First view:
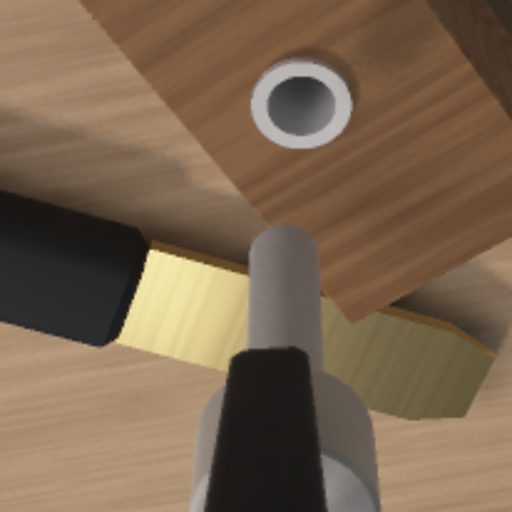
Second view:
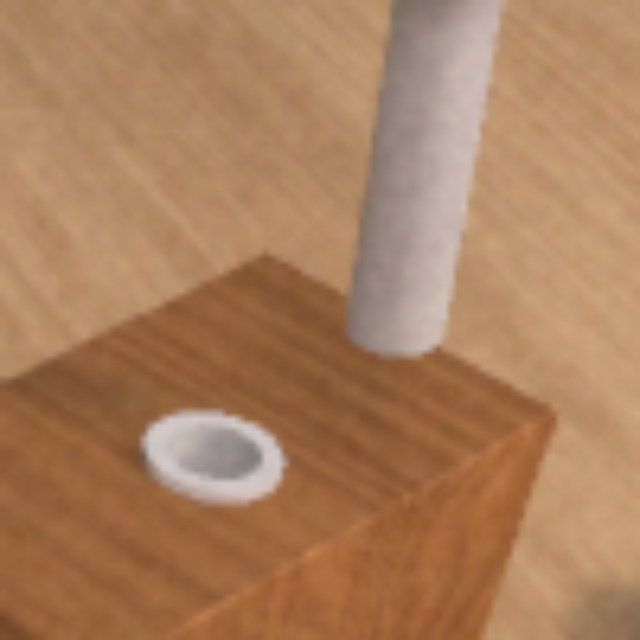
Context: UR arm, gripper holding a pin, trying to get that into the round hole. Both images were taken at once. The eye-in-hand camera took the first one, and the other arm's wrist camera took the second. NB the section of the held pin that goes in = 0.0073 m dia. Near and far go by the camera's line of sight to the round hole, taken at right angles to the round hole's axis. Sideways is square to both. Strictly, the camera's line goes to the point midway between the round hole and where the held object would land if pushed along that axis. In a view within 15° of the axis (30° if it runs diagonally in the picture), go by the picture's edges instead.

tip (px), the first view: (284, 255)
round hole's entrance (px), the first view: (301, 106)
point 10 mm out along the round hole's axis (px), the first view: (302, 154)
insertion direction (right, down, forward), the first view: [-0.02, -0.46, 0.89]
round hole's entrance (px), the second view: (213, 451)
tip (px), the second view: (393, 329)
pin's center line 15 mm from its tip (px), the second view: (421, 156)
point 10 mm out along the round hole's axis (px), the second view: (239, 345)
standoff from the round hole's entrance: 12.5 mm
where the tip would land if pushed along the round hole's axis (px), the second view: (355, 462)
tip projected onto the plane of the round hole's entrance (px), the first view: (284, 190)

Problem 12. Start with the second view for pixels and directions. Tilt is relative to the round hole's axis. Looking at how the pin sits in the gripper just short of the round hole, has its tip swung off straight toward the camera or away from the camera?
Its tip has swung 3° away from the camera.

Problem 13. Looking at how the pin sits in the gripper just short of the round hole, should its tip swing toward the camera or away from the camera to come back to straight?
Its tip should swing 3° toward the camera.

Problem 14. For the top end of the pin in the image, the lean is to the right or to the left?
left

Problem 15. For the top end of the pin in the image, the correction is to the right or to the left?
right

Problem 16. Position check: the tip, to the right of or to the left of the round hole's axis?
right

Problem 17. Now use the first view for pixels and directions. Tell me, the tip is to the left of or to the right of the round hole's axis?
left

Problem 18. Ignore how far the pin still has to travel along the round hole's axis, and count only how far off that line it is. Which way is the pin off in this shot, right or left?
It's off to the left.
